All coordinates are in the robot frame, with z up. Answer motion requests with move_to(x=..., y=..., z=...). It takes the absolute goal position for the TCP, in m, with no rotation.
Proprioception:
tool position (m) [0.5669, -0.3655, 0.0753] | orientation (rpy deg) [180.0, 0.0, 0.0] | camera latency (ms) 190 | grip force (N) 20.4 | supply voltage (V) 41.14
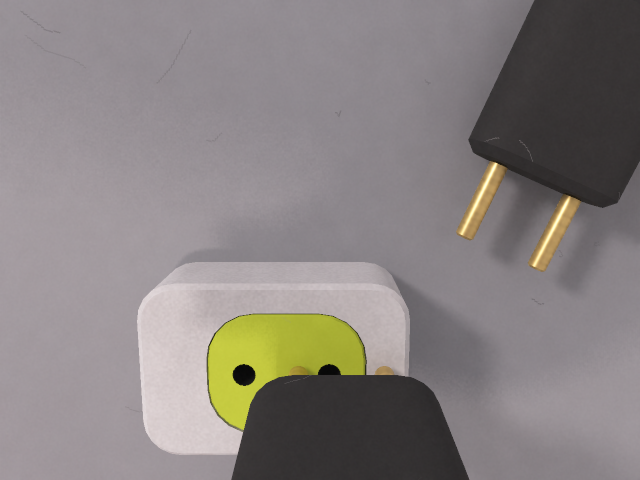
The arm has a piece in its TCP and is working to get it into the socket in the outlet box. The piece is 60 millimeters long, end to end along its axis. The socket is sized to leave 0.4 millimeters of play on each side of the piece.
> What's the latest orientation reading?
[180.0, 0.0, 0.0]
